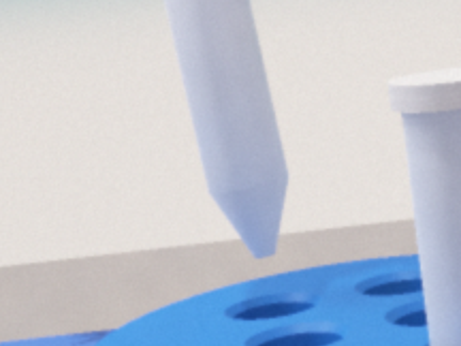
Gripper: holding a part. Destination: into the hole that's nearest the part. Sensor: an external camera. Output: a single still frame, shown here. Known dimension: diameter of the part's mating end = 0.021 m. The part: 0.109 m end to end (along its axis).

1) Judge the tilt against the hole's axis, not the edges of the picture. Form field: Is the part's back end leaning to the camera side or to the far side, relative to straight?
The back end leans 7° to the far side.

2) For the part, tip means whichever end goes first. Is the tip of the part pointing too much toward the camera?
Yes

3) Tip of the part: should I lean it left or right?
Left.

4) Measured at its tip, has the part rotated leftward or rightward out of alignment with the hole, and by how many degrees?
Rightward, 4°
